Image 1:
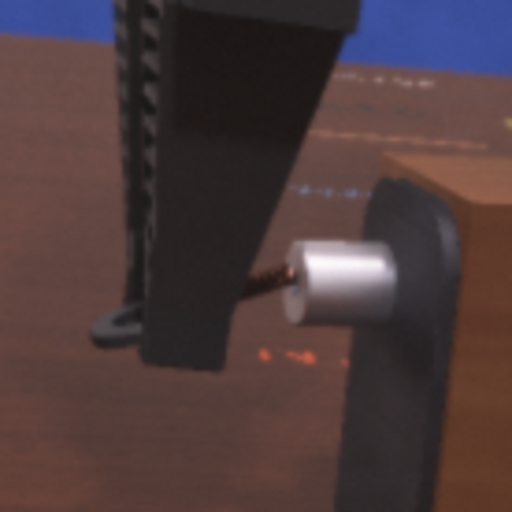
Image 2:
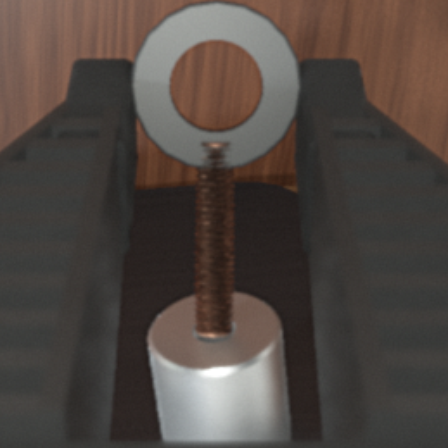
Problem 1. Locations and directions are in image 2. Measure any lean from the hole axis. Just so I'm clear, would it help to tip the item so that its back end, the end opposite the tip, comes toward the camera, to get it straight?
Yes
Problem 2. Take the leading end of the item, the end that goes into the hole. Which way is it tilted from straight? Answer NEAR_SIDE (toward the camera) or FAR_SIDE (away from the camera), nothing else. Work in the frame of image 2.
NEAR_SIDE
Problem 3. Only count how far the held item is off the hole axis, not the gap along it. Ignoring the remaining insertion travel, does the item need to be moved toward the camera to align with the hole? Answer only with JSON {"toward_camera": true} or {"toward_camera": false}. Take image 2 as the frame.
{"toward_camera": false}
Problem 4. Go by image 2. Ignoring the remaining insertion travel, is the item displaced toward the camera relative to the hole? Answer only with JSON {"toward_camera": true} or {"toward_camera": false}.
{"toward_camera": true}
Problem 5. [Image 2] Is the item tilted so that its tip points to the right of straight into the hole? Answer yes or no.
no
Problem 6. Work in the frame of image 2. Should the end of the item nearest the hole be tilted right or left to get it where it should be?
right
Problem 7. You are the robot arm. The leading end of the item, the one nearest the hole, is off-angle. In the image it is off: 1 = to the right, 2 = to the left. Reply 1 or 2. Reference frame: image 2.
2
